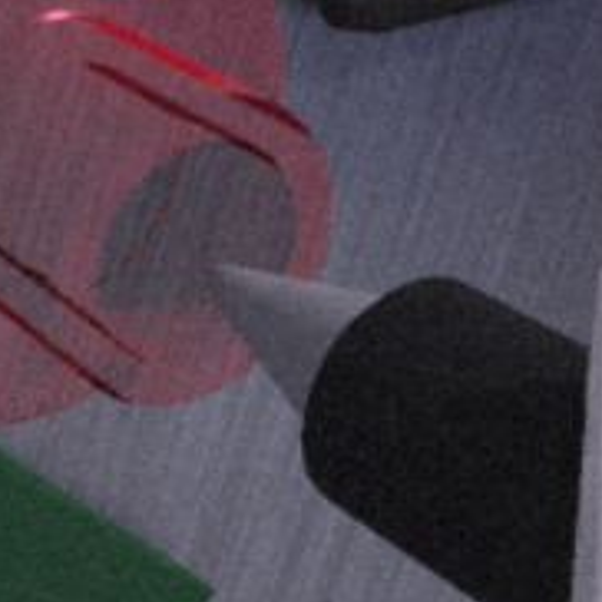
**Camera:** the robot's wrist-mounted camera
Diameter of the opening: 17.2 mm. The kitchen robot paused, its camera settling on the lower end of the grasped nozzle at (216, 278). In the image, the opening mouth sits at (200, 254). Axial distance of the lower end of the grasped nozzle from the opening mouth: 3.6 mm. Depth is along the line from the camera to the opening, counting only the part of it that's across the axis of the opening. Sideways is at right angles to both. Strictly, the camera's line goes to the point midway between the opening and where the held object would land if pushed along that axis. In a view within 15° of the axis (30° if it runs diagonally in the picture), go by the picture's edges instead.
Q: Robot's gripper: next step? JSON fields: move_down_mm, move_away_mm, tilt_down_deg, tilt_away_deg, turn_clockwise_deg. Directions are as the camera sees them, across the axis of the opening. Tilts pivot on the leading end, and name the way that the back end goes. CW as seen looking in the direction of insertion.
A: {"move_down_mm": -0.8, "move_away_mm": 0.9, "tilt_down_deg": 0, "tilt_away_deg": 0, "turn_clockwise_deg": 0}

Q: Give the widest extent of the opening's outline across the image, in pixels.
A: 243 px

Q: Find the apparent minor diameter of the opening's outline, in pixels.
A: 177 px

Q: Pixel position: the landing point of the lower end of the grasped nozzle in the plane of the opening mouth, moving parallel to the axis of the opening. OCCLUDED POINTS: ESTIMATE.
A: (185, 259)

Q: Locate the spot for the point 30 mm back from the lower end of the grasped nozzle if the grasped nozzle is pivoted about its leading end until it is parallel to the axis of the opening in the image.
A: (533, 473)
